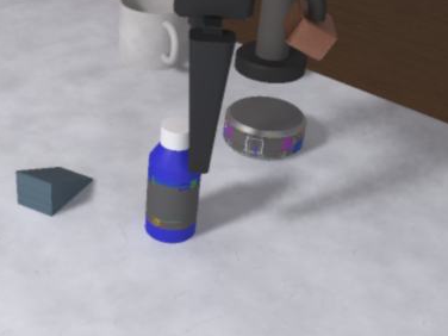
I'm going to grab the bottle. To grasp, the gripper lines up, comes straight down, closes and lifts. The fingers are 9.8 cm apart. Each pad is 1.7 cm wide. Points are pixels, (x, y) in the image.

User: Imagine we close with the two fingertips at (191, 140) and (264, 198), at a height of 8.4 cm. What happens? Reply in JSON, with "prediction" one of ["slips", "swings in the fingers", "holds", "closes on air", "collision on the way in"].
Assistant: {"prediction": "collision on the way in"}
